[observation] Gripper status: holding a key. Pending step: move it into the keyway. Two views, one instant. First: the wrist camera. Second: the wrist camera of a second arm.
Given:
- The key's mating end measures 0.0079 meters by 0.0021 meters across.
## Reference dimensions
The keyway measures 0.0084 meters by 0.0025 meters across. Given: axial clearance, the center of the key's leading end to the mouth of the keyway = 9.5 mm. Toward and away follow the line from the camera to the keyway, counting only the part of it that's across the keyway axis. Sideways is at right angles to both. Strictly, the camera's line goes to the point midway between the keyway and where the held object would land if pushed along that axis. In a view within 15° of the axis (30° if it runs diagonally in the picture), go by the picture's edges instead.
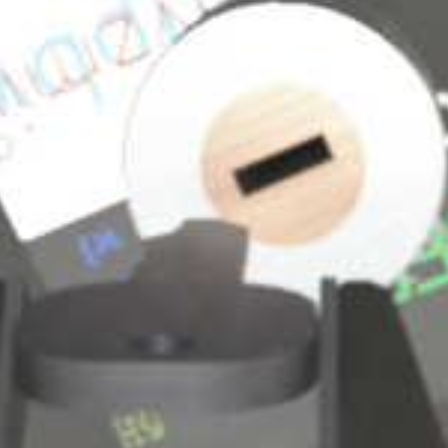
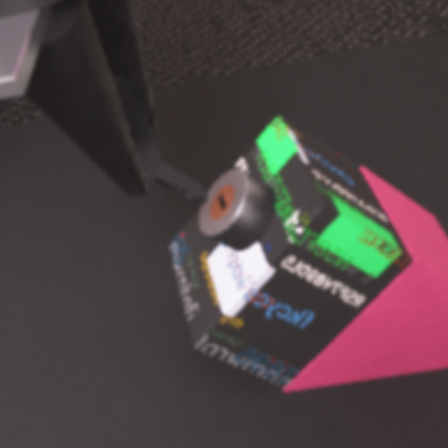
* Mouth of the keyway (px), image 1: (282, 165)
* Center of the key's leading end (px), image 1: (199, 230)
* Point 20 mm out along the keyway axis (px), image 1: (265, 216)
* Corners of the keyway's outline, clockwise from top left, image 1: (230, 170), (323, 131), (335, 159), (243, 198)
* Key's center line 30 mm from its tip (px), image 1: (169, 340)
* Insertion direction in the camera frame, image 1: [0.04, -0.27, 0.96]
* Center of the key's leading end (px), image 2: (206, 199)
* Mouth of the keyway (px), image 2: (222, 202)
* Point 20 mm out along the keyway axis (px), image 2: (177, 177)
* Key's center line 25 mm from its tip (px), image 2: (147, 164)
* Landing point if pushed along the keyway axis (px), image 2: (227, 211)
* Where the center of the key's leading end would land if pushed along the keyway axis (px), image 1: (211, 205)

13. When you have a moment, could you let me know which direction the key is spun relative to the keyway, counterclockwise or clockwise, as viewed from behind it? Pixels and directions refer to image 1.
Clockwise

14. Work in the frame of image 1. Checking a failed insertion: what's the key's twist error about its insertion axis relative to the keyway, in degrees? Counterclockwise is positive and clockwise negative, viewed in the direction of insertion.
-24°

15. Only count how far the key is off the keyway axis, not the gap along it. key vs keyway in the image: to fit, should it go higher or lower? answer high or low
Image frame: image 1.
high

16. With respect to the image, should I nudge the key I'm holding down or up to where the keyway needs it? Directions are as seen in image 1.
up

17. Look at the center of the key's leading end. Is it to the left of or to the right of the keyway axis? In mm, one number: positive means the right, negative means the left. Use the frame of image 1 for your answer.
-5.9

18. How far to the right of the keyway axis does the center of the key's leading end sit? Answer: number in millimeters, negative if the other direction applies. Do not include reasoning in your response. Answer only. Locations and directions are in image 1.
-5.9

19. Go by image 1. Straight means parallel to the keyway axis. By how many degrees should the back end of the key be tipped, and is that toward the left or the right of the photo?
3°, toward the left.

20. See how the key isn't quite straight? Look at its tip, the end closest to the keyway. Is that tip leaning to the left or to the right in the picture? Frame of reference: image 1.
Left
